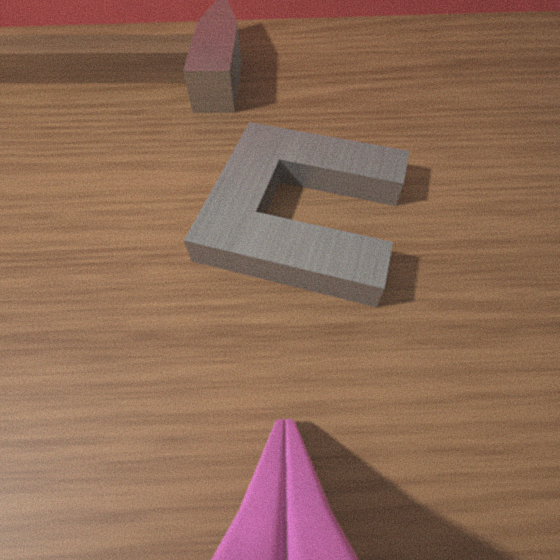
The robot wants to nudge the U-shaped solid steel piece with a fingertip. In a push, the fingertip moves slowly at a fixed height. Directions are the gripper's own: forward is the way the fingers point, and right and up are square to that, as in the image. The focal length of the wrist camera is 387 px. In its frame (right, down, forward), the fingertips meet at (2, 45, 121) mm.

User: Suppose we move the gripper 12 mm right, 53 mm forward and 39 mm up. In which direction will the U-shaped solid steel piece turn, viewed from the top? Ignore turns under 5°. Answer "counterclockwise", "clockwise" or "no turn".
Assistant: counterclockwise

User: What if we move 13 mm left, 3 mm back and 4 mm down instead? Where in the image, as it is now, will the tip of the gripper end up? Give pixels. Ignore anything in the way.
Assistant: (243, 439)
